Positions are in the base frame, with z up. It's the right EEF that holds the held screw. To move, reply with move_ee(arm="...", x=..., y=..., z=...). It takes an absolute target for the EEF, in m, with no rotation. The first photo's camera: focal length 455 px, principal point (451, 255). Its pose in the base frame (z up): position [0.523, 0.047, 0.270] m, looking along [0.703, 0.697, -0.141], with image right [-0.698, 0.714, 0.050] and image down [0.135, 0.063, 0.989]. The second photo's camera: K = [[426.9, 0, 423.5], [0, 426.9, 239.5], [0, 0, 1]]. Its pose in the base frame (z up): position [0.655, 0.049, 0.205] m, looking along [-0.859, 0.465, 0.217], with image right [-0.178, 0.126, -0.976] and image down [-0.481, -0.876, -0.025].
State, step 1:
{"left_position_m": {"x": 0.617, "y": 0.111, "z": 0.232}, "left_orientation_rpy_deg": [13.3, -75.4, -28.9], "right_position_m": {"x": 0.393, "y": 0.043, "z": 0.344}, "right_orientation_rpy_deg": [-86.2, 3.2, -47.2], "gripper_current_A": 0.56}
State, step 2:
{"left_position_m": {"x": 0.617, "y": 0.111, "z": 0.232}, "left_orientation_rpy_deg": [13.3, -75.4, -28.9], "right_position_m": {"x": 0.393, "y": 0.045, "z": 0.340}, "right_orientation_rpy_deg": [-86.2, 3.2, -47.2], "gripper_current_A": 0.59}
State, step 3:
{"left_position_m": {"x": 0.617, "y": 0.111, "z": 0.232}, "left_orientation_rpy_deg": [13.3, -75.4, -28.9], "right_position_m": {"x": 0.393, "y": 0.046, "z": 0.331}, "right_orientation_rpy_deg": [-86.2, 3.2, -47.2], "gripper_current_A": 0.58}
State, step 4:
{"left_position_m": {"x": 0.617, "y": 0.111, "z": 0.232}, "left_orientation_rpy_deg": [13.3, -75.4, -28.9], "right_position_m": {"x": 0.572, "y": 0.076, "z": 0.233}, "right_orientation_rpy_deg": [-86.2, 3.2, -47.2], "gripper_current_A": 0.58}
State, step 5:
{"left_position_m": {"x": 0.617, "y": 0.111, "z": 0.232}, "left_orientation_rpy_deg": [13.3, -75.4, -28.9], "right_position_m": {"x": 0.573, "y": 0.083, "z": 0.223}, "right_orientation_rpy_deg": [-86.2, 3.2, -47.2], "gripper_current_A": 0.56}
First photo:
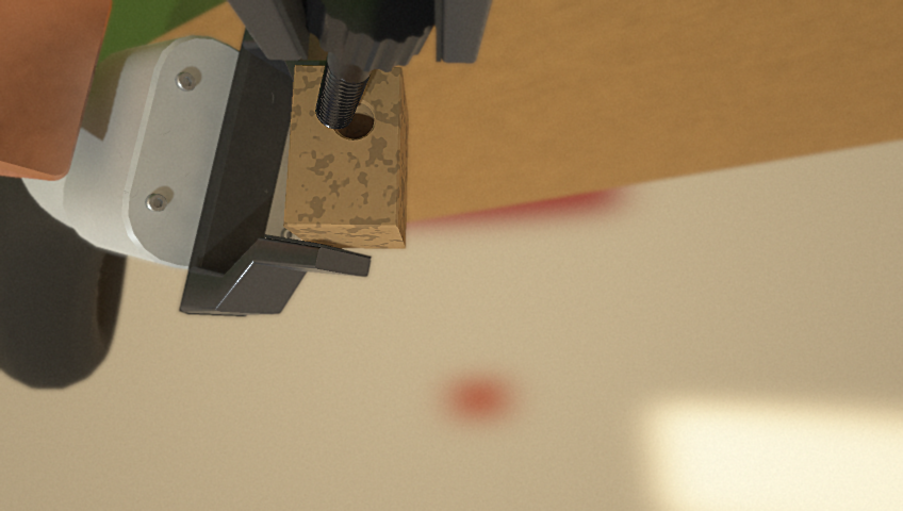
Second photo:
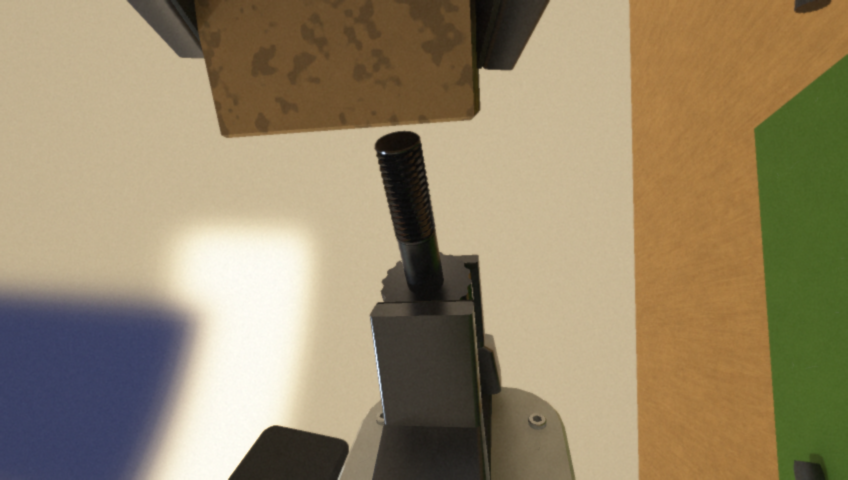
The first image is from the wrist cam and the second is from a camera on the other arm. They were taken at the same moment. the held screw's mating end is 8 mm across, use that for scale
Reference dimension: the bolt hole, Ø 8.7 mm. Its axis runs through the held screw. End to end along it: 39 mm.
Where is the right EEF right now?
{"x": 0.573, "y": 0.083, "z": 0.223}

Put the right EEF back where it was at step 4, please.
move_ee(arm="right", x=0.572, y=0.076, z=0.233)
